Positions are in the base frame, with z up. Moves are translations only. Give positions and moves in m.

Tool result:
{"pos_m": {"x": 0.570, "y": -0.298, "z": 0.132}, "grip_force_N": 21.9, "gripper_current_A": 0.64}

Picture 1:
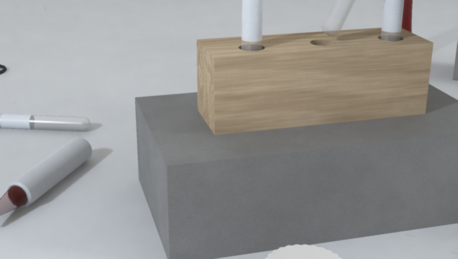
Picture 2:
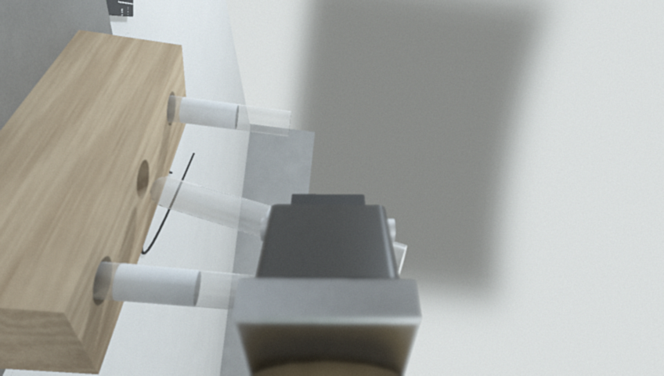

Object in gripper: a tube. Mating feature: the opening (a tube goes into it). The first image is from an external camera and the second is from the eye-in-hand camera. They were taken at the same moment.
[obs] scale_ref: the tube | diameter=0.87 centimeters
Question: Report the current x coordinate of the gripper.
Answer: 0.570 m
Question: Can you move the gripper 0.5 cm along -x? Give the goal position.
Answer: {"x": 0.565, "y": -0.298, "z": 0.132}
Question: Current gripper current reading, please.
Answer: 0.64 A
